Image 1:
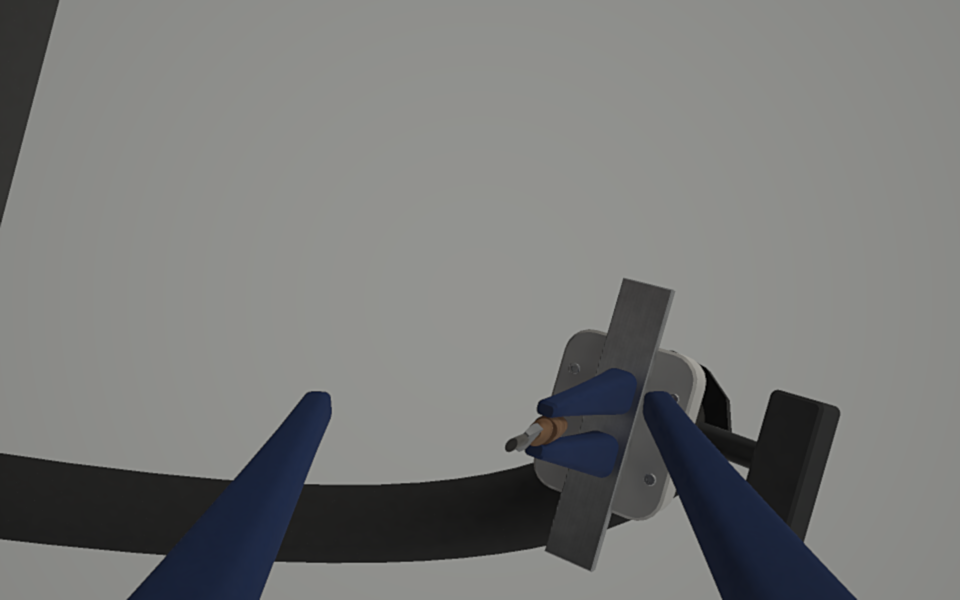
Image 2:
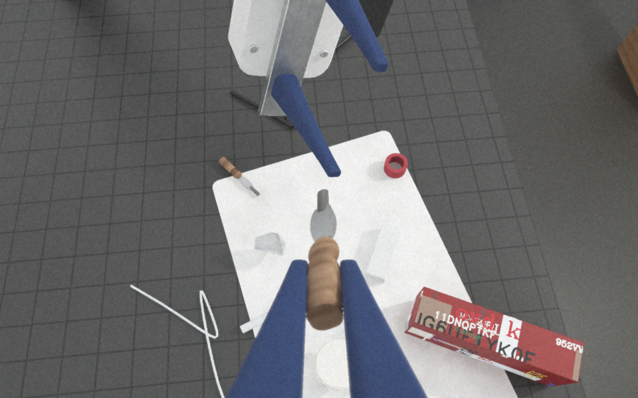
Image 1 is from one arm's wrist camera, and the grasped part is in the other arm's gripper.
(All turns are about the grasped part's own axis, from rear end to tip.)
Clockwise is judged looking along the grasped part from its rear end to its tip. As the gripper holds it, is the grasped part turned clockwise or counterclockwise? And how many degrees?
Counterclockwise, 25°
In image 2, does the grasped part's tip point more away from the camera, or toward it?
Away
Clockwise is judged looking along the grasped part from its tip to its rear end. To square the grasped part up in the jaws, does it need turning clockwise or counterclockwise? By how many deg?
Counterclockwise, 25°
